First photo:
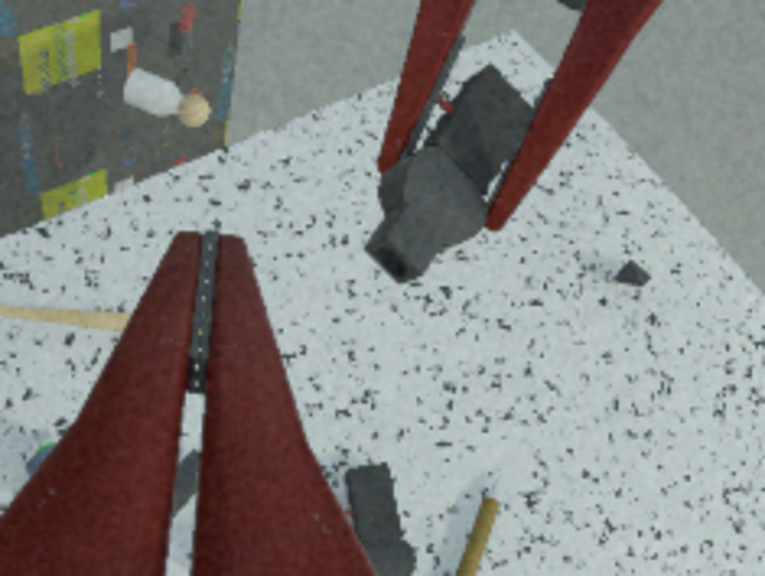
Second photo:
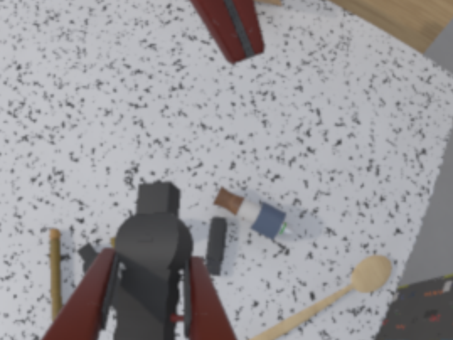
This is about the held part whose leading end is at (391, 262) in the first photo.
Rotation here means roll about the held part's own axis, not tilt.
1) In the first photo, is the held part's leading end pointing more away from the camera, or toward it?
Toward
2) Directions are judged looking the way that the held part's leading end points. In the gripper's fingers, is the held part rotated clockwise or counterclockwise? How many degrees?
Counterclockwise, 28°
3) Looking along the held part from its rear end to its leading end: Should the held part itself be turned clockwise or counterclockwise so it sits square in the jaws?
Clockwise
